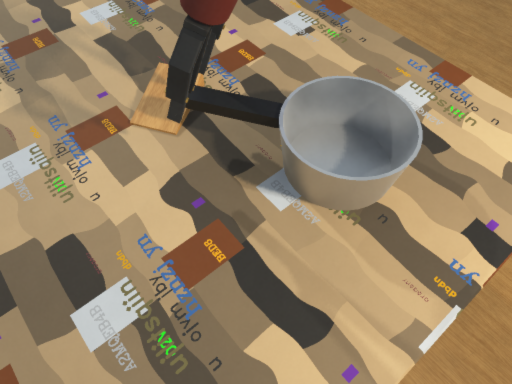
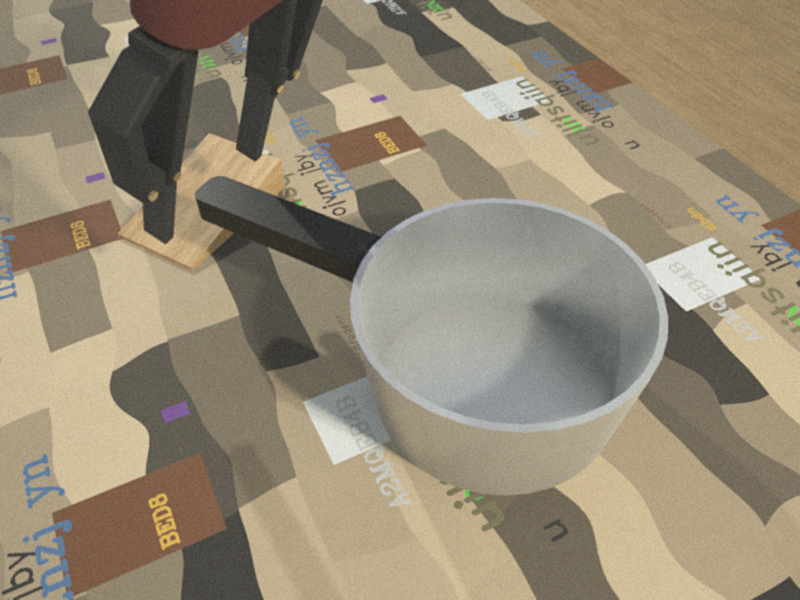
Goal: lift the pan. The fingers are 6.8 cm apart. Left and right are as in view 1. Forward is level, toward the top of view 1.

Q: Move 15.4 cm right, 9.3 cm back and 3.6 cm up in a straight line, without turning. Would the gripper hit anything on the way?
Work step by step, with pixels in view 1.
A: Path of the gripper's tip: (187, 93) to (356, 138)
Height above the table: 6.1 cm to 9.7 cm
Nothing is in the way.
Answer: No.
